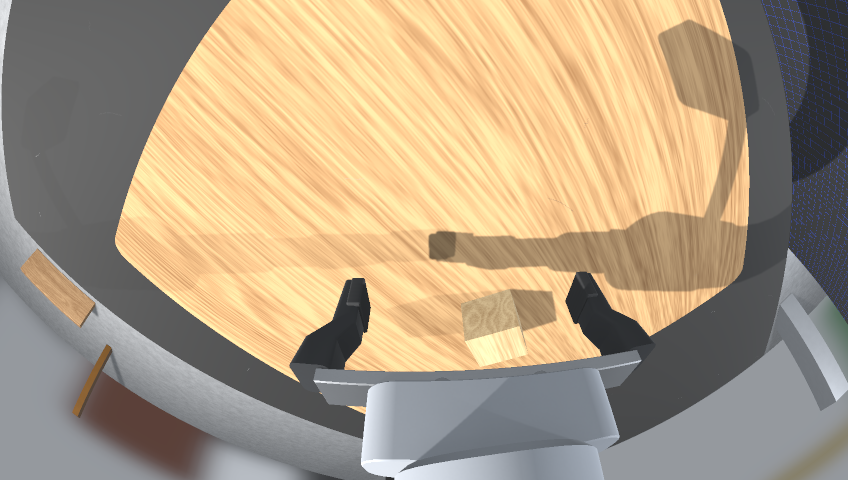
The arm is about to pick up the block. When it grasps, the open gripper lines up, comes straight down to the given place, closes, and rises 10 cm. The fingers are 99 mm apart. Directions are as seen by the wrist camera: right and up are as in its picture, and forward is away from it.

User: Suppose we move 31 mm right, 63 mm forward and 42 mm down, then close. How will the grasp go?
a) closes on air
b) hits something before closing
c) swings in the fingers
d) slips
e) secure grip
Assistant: e
